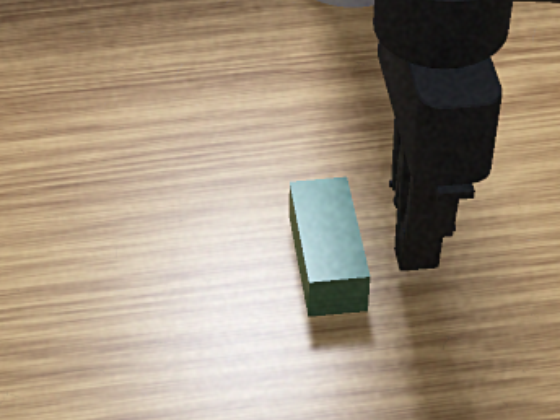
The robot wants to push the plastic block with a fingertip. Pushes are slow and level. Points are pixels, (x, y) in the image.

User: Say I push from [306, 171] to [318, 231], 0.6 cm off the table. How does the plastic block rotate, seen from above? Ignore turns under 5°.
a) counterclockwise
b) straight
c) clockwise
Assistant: b
